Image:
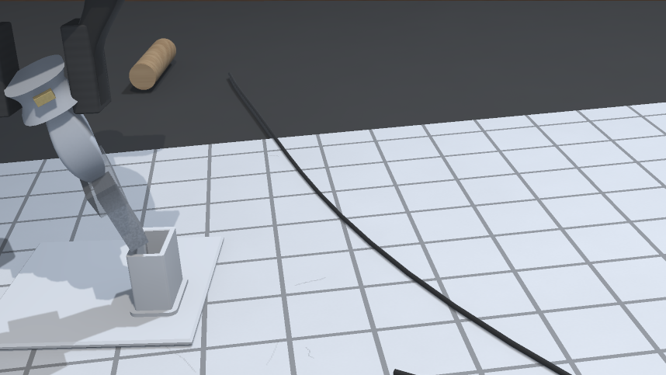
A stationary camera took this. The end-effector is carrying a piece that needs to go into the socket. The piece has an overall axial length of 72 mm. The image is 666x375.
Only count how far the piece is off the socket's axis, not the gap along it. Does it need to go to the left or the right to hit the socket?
right
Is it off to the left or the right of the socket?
left
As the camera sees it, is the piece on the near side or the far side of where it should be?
the near side
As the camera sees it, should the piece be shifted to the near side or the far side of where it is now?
the far side
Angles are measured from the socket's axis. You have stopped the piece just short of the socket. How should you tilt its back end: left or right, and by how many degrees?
Right, 19°
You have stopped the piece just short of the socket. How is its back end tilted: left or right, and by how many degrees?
Left, 19°
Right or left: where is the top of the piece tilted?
left
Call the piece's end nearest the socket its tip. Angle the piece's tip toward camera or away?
toward
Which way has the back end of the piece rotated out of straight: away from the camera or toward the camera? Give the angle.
Toward the camera, 5°
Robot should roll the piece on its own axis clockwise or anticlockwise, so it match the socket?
clockwise
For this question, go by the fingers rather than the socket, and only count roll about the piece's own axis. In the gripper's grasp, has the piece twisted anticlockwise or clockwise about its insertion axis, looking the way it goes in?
Anticlockwise
